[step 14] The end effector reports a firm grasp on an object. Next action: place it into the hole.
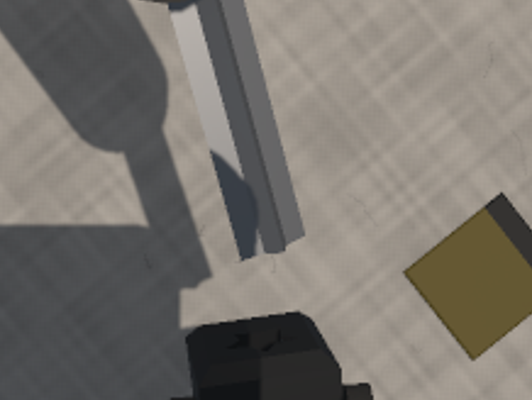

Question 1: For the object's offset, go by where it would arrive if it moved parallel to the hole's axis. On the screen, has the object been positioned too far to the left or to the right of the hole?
It has been positioned too far to the right.
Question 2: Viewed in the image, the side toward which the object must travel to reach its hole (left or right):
Left
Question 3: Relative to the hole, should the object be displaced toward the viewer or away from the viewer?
Toward the viewer
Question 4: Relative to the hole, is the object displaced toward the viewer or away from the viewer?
Away from the viewer
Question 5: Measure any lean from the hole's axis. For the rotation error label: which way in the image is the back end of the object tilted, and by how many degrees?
Left, 9.0°
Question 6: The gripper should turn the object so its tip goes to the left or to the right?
So the tip goes to the left.
